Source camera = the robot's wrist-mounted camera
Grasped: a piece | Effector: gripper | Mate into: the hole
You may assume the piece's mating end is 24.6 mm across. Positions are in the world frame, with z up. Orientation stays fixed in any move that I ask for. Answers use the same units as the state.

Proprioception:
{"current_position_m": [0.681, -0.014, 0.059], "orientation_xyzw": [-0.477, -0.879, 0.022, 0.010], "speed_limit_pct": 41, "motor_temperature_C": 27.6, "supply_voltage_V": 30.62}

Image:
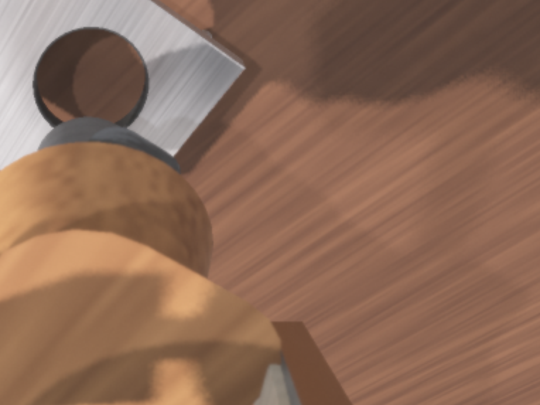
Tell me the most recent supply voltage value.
30.62 V
